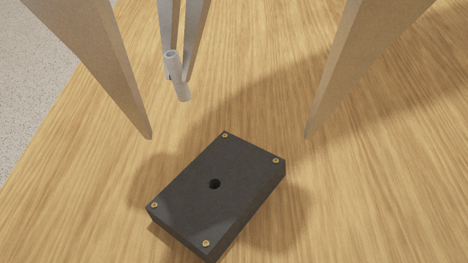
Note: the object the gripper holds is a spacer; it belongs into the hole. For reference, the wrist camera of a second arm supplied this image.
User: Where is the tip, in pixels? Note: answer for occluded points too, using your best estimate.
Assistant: (184, 97)
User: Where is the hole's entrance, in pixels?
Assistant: (214, 183)
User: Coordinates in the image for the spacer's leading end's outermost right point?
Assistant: (191, 95)
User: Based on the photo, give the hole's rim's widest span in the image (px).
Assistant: 13
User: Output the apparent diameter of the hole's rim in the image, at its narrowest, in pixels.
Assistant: 10
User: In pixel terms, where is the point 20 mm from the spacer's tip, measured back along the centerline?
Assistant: (175, 70)
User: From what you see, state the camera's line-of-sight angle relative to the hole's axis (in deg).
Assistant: 37
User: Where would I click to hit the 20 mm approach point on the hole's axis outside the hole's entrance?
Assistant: (209, 167)
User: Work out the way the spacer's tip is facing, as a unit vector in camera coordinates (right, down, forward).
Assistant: [0.15, 0.68, 0.72]
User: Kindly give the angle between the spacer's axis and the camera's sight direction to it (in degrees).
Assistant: 52
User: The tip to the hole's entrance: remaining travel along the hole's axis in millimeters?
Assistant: 86.7 mm
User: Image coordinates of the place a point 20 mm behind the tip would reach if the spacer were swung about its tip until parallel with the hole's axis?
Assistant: (176, 69)
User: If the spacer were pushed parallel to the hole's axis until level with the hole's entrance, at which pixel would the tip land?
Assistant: (210, 183)
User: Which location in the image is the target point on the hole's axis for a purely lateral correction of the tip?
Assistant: (189, 98)
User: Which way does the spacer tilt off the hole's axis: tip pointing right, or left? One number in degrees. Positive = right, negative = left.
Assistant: +1
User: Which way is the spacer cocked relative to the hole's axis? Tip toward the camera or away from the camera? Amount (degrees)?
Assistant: 1° away
